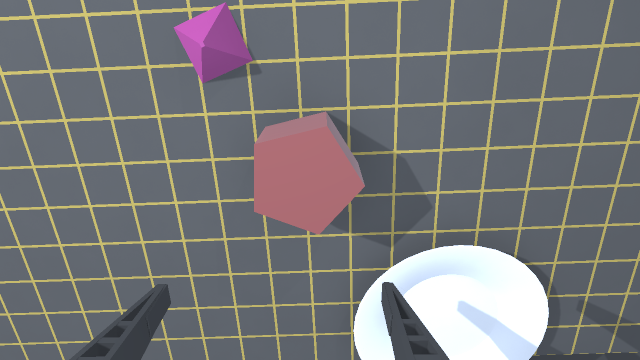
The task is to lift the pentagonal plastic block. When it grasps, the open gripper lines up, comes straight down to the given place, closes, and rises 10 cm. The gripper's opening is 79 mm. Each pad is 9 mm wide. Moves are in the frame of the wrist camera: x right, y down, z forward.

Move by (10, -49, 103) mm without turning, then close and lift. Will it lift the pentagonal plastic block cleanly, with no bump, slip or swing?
Yes.

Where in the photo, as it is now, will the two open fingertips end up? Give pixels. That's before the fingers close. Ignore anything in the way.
(249, 169) and (370, 168)
